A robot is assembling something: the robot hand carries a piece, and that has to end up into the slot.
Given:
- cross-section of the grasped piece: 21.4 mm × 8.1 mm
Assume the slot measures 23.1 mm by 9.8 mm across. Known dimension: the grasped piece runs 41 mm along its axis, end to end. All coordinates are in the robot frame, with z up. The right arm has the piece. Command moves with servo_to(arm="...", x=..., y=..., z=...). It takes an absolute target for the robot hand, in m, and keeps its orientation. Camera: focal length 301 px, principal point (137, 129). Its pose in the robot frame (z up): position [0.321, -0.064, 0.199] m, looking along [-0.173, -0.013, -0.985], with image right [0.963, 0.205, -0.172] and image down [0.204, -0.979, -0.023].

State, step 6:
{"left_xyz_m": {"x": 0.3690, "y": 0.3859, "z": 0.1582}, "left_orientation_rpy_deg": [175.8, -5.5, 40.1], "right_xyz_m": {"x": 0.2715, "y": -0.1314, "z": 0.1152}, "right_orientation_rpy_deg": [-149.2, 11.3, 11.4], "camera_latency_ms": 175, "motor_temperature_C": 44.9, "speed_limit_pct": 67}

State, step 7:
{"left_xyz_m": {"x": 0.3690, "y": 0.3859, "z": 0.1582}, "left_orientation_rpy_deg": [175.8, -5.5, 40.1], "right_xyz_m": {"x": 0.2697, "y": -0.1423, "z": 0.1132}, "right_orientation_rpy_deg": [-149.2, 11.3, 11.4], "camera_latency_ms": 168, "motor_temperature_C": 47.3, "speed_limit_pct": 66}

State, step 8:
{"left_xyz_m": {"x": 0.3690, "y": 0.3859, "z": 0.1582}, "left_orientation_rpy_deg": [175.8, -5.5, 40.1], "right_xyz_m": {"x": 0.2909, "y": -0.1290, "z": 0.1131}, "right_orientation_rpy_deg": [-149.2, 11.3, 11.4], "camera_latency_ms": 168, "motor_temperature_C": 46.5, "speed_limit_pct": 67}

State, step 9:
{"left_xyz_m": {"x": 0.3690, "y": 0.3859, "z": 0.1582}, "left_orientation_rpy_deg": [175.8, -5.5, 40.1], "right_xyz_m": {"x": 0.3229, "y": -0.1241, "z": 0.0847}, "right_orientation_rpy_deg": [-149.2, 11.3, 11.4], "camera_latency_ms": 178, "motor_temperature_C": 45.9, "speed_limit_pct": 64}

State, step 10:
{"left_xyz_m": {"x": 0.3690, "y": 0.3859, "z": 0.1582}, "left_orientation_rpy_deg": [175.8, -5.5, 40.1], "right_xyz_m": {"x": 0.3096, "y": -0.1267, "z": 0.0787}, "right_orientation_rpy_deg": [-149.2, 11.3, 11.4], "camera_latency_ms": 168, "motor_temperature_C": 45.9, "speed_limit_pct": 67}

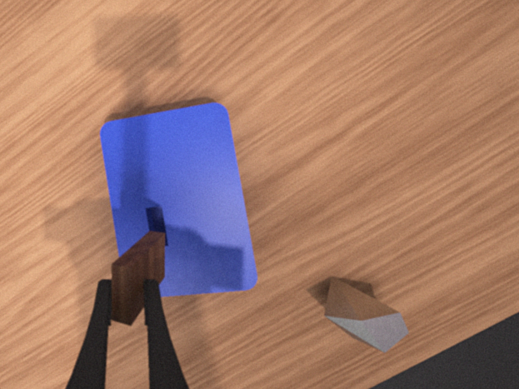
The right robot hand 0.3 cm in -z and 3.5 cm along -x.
servo_to(arm="right", x=0.2746, y=-0.1267, z=0.0757)
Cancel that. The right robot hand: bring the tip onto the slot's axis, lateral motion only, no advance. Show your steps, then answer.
Now at {"x": 0.3096, "y": -0.1267, "z": 0.0787}
Move by {"x": -0.0042, "y": 0.0044, "z": 0.0000}
x: 0.3096 - 0.0042 = 0.3054
y: -0.1267 + 0.0044 = -0.1223
z: 0.0787 + 0.0000 = 0.0787
Final answer: servo_to(arm="right", x=0.3054, y=-0.1223, z=0.0787)
